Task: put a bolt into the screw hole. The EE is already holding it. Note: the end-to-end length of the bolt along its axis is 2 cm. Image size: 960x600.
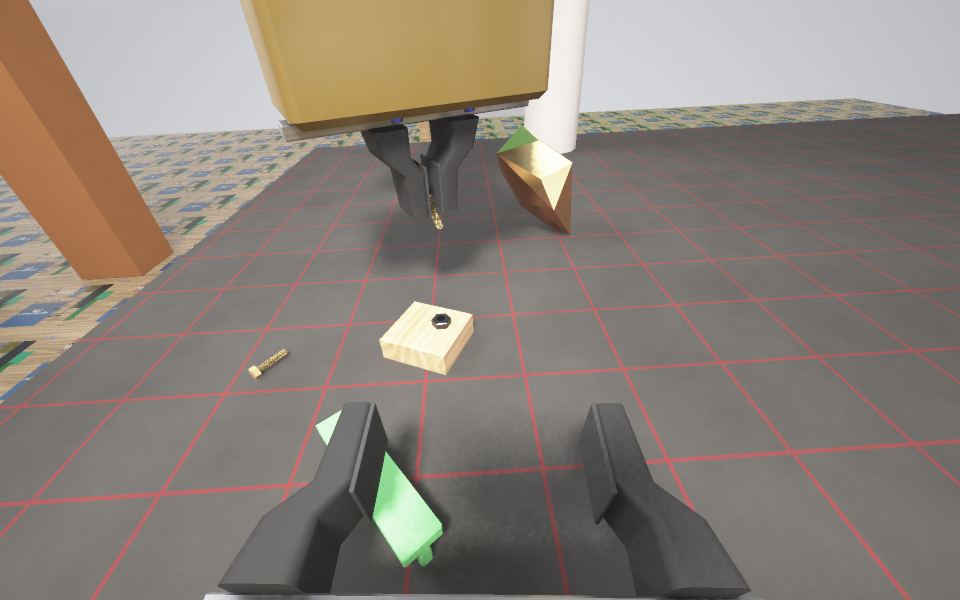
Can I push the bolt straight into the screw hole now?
Not yet. Swing the bolt's top 16 degrees to the right and 10 degrees further from the camera, pivoting on its tip. Shift the bolt 5.4 mm to the left and 34.0 mm nearer to the camera. Then push it straight in.
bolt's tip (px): (440, 226)
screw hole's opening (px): (441, 318)
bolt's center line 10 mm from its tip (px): (433, 212)
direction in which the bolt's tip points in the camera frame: [0.29, 0.64, 0.71]
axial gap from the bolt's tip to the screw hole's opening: 39.1 mm
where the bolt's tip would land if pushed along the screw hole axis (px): (446, 284)
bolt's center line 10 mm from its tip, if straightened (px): (438, 210)
